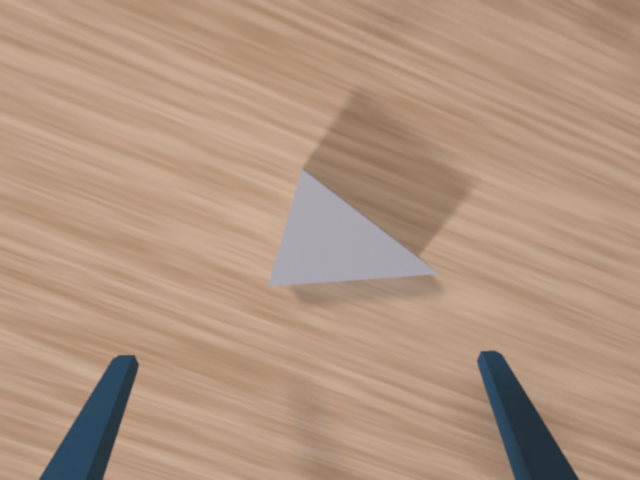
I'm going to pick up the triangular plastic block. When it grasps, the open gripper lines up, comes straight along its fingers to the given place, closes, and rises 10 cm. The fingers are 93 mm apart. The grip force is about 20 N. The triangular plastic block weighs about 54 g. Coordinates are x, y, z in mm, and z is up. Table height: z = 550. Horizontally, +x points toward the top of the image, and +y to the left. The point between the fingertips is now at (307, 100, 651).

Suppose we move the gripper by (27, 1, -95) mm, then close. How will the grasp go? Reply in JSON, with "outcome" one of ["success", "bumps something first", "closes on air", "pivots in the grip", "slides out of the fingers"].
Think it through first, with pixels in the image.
Open fingertips: (208, 214) and (403, 214)
Their height above the table: 6 mm
Way in: a finger hits the triangular plastic block at (425, 265).
Answer: {"outcome": "bumps something first"}

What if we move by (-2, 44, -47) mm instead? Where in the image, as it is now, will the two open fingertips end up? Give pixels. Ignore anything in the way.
(66, 307) and (314, 305)

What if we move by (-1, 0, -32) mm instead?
(173, 319) and (443, 316)
